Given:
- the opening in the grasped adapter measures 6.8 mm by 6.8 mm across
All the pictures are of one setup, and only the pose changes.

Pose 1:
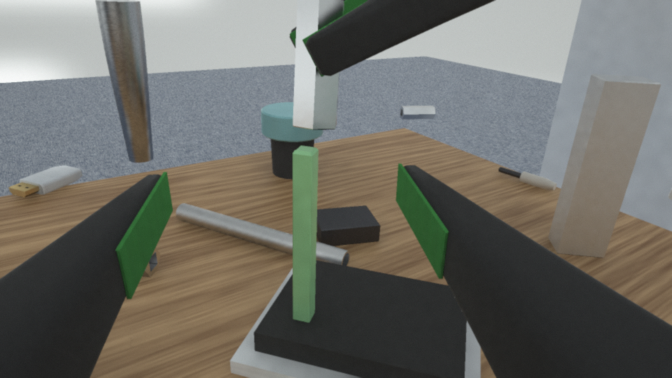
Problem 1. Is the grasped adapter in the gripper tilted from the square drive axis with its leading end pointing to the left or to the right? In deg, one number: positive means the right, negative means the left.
-2
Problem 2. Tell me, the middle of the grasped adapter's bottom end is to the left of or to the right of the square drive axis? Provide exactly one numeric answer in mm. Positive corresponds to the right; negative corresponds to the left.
2.7
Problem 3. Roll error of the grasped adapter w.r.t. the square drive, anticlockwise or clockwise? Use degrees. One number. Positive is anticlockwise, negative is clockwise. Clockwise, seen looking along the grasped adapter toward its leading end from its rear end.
13
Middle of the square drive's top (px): (305, 148)
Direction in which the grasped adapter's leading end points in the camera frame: [-0.06, 0.96, 0.29]

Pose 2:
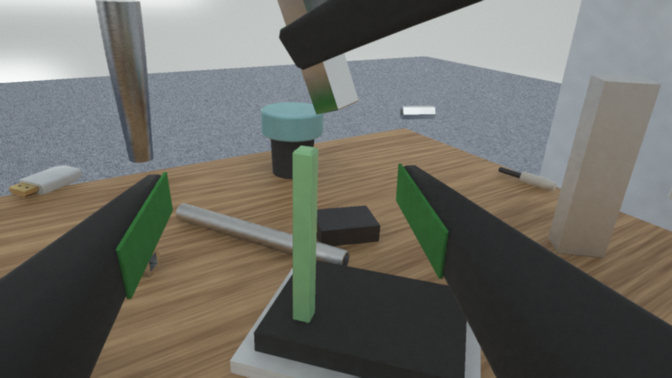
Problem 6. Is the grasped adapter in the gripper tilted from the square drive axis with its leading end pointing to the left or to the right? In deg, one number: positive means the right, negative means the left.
20
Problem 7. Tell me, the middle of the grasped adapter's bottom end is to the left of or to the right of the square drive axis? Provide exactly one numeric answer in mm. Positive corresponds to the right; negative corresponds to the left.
8.8
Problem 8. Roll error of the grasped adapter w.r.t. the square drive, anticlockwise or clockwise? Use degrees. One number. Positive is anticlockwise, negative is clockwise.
21
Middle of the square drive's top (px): (305, 148)
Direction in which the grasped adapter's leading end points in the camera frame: [0.31, 0.89, 0.33]

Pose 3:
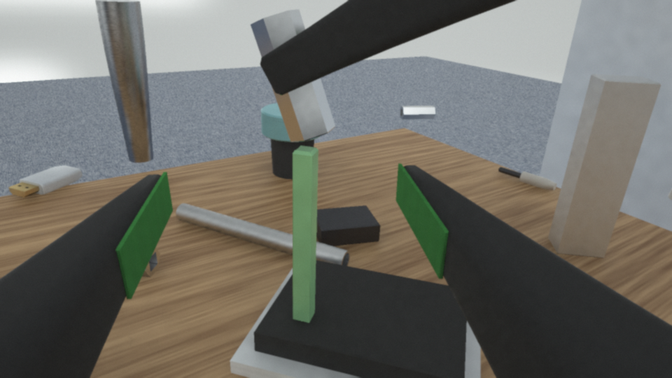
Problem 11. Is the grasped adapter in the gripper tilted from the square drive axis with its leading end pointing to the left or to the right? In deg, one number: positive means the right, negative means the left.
19
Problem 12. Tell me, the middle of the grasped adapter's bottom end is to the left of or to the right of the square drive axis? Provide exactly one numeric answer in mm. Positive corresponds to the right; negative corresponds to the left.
2.3
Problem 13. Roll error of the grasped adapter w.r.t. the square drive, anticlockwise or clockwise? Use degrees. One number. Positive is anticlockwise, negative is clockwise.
-2
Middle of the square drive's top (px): (305, 148)
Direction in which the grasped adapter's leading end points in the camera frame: [0.29, 0.91, 0.29]

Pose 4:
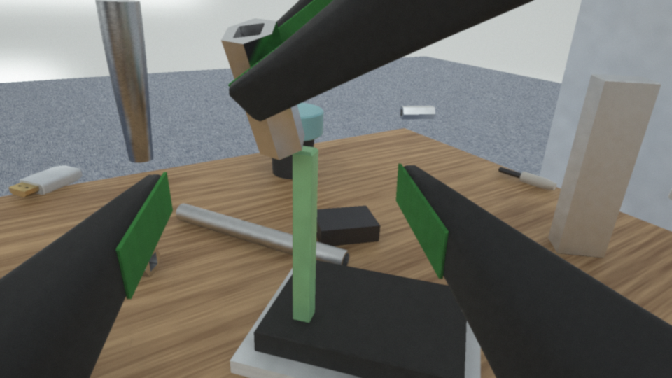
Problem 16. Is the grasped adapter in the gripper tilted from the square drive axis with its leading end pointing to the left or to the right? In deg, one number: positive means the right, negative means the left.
12
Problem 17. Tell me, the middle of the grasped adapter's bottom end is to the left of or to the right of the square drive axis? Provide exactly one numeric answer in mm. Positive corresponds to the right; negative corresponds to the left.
-6.7
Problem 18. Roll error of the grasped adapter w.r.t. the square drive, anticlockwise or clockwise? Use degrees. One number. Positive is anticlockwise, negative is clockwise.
12
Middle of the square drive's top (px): (305, 148)
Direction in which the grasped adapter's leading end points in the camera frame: [0.15, 0.72, 0.68]

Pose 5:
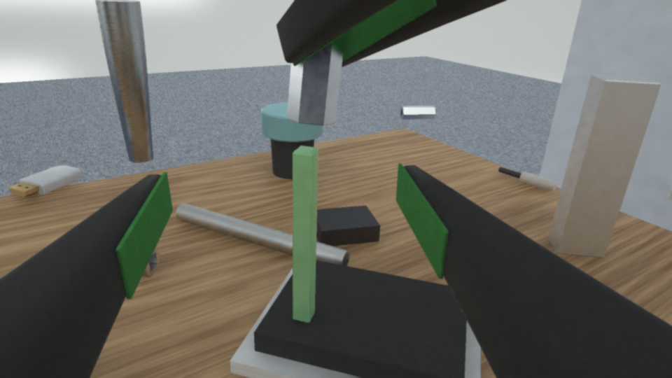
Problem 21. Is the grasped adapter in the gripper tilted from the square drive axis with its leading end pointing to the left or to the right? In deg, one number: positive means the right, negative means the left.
-5
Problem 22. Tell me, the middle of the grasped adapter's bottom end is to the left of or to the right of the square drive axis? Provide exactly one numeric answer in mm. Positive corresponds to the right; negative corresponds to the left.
1.5
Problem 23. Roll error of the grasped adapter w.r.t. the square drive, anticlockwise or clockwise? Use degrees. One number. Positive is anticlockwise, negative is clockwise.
-12
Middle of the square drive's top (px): (305, 148)
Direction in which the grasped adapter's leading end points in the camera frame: [-0.11, 0.95, 0.30]

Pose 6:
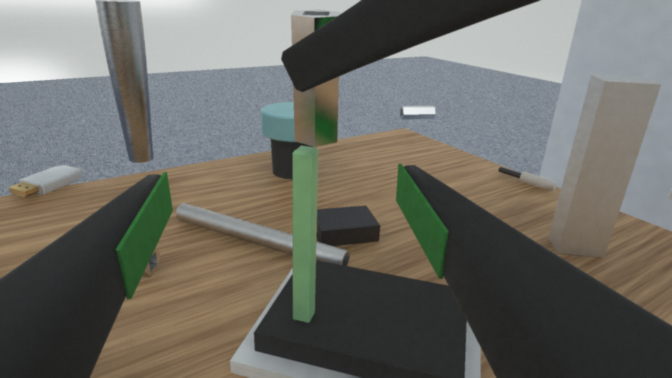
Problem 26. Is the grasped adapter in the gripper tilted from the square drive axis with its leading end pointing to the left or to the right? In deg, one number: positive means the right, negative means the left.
1
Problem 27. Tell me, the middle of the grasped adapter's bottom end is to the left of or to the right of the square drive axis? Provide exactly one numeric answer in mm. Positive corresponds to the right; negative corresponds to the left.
3.3
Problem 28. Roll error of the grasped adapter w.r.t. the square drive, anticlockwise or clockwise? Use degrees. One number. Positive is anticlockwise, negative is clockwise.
14
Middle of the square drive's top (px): (305, 148)
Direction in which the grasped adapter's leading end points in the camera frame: [-0.02, 0.87, 0.49]

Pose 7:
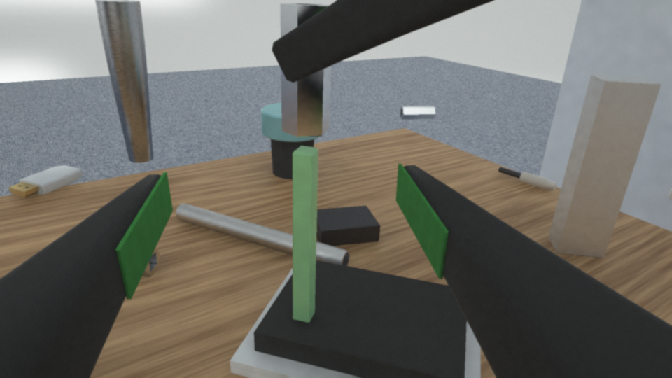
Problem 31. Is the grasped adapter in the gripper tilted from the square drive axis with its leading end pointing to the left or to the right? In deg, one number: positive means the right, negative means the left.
0
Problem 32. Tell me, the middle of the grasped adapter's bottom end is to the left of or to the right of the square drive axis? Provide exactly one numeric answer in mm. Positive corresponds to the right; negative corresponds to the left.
0.0
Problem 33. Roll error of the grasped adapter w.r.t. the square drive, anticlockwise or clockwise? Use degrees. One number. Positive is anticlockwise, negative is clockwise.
0
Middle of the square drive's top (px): (305, 148)
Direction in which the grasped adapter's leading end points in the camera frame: [-0.04, 0.91, 0.41]

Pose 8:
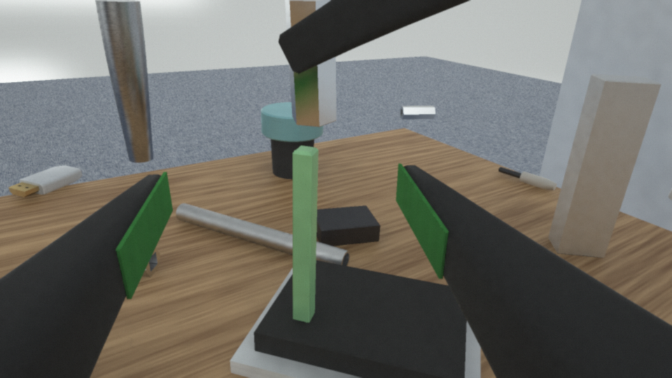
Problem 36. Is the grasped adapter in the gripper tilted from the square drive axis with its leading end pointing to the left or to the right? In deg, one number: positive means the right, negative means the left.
3
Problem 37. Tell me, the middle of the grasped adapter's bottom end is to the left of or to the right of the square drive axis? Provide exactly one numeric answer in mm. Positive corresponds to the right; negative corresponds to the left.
2.5
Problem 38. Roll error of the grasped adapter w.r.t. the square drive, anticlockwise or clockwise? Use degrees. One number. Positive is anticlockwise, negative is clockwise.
-29
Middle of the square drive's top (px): (305, 148)
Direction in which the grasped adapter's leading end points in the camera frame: [0.01, 0.87, 0.49]
